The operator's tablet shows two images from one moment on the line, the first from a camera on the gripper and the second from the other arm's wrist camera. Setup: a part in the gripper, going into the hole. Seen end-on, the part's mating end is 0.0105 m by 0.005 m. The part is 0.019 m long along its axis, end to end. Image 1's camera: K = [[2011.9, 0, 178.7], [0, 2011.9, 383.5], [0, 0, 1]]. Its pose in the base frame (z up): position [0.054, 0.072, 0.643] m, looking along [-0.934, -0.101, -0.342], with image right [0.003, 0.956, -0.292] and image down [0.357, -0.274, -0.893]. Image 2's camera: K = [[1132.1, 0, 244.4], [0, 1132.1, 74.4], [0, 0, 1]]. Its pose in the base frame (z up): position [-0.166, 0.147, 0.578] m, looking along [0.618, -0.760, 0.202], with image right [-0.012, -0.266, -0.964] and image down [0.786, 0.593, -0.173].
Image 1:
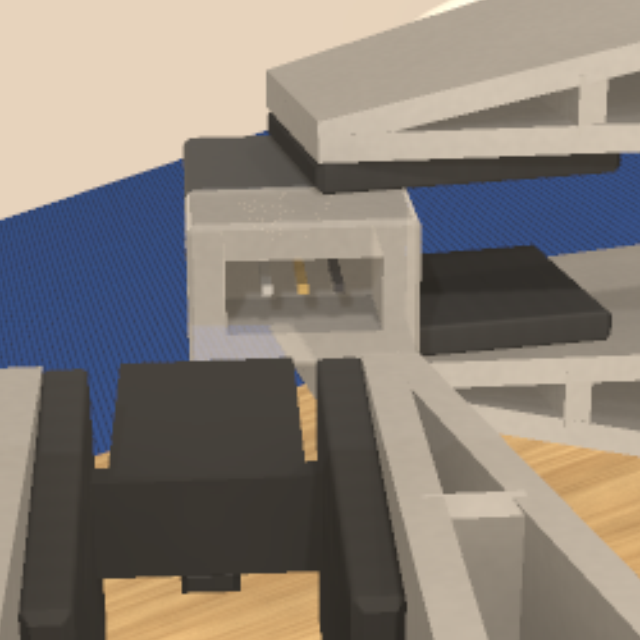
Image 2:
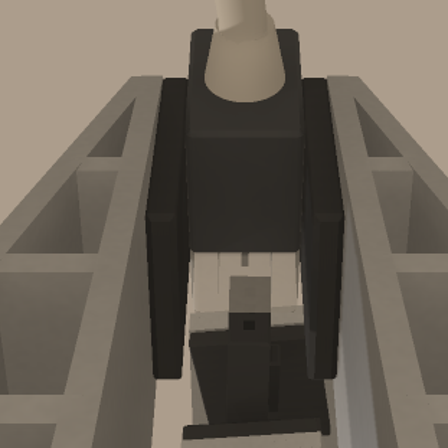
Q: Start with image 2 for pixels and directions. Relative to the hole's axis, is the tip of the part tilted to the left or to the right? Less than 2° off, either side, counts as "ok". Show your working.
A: Tip at (249, 308)
10 mm back along its center line: (248, 360)
If it were straight, that would be at (249, 361)
The difference has a component of 1.1 px to the left
At about 8.01 px/mm, that's 1.1 / 8.01 = 0.1 mm
Its back end leans asin(0.1 / 10) = 1° that way, so its tip points to the right
=> ok
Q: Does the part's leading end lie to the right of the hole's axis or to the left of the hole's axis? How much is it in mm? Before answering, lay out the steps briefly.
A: Tip at (249, 308), hole at (244, 255)
Gap along the axis ≈ 16.6 mm
Pushed straight in, it lands at (250, 209)
Its miss has a component of 5.1 px to the right
Scale that way ≈ 9.27 px/mm
Offset = 5.1 / 9.27 = 0.6 mm
=> 0.6 mm right
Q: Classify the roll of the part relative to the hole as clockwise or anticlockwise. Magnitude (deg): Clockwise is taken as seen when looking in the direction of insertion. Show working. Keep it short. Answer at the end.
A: Across its tip, its midline runs from (228, 307) to (270, 308)
Matched to the hole, that would run from (228, 308) to (270, 308)
So it's rolled about 1° anticlockwise
=> 1° anticlockwise
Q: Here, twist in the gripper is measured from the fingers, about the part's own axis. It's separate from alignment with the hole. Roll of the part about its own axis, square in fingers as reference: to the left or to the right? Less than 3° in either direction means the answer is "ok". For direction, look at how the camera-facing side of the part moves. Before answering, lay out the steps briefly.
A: Across its tip, its midline runs from (228, 307) to (270, 308)
Square in the fingers, that would run from (228, 307) to (270, 308)
So it's rolled about 0°
=> ok
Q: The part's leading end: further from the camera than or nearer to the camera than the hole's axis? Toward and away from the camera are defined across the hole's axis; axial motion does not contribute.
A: further
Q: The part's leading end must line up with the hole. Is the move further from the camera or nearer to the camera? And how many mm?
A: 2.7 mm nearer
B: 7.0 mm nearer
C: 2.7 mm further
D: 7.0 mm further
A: B
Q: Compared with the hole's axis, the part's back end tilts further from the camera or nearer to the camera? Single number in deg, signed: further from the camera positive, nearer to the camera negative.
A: +1
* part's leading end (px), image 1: (208, 397)
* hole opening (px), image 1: (304, 296)
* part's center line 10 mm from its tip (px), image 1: (208, 460)
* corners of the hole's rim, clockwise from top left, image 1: (224, 261), (383, 257), (382, 330), (226, 335)
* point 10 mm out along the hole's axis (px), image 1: (314, 347)
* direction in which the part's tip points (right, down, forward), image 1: [0.01, -0.36, 0.93]
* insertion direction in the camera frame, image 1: [-0.01, -0.37, 0.93]
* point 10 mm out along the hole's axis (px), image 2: (244, 318)
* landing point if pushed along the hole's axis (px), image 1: (203, 307)
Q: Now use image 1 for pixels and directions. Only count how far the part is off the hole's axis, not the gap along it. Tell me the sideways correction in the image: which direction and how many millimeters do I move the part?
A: Right, 7.0 mm
